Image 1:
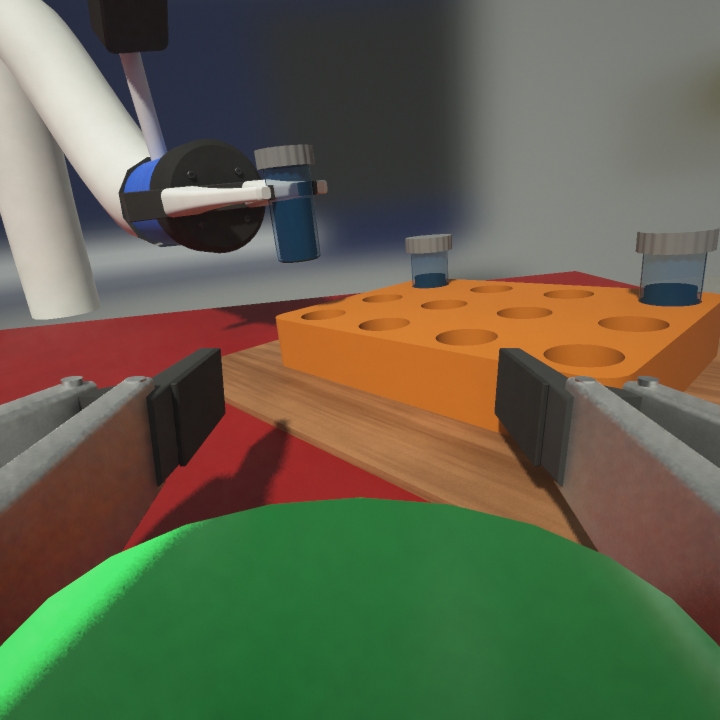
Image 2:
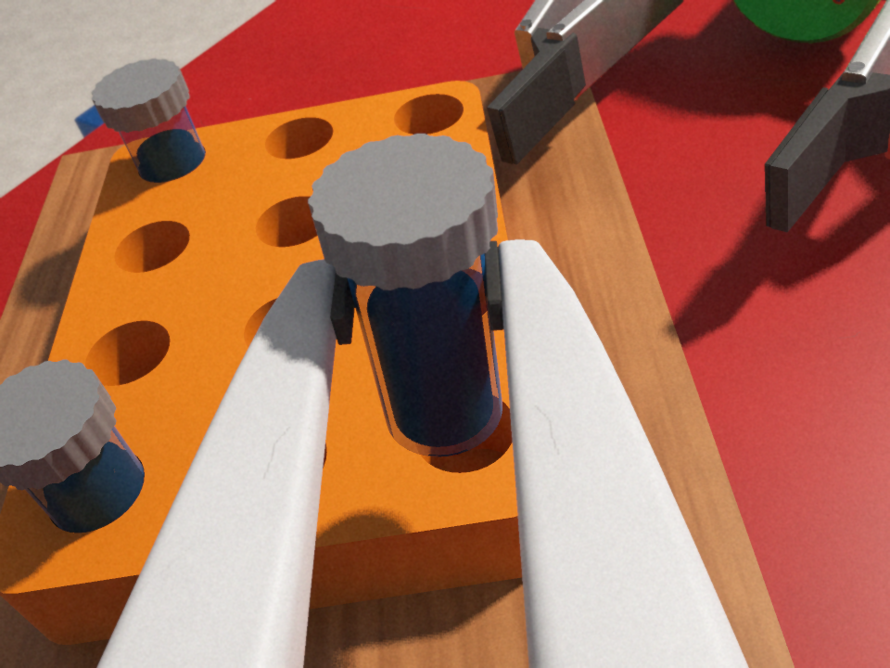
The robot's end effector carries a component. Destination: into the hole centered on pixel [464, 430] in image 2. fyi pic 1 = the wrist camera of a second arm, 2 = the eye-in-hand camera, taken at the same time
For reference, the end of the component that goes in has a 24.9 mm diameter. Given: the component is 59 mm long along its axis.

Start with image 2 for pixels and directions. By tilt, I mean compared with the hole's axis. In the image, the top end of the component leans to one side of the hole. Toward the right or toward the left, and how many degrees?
Toward the right, 2°
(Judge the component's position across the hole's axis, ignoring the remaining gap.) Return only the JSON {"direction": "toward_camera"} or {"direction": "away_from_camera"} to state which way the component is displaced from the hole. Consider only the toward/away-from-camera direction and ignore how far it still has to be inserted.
{"direction": "toward_camera"}
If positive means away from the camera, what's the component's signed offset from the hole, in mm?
-17.8 mm
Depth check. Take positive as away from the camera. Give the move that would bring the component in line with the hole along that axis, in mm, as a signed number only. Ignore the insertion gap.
+17.8
